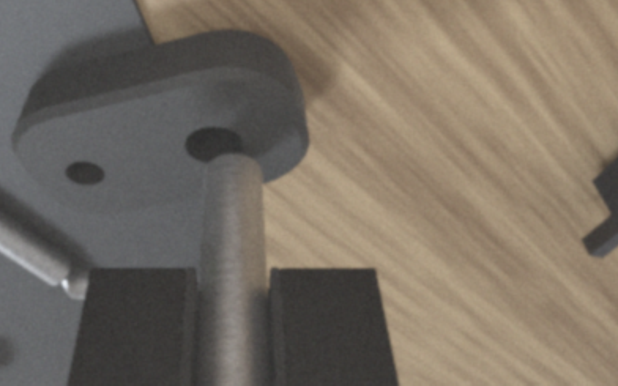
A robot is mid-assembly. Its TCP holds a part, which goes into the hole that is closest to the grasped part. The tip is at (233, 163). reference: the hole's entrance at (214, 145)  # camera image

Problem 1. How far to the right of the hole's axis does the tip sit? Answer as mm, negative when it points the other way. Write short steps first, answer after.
Tip at (233, 163), hole at (214, 145)
Gap along the axis ≈ 2.2 mm
Pushed straight in, it lands at (233, 152)
Its miss has a component of 18.9 px to the right
Scale that way ≈ 5.57 px/mm
Offset = 18.9 / 5.57 = 3.4 mm
Answer: 3.4

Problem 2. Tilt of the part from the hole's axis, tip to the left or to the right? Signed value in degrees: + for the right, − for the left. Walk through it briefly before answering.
Tip at (233, 163)
30 mm back along its center line: (233, 368)
If it were straight, that would be at (233, 368)
The difference has a component of 0.0 px to the right
At about 7.6 px/mm, that's 0.0 / 7.6 = 0.0 mm
Its tail end leans asin(0.0 / 30) = 0° that way
Answer: 0

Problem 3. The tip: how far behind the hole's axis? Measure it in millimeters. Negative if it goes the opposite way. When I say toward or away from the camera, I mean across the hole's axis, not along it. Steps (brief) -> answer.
Tip at (233, 163), hole at (214, 145)
Gap along the axis ≈ 2.2 mm
Pushed straight in, it lands at (233, 152)
Its miss has a component of 6.4 px away from the viewer
Scale that way ≈ 3.51 px/mm
Offset = 6.4 / 3.51 = 1.8 mm
Answer: 1.8
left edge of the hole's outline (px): (184, 145)
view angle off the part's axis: 56°
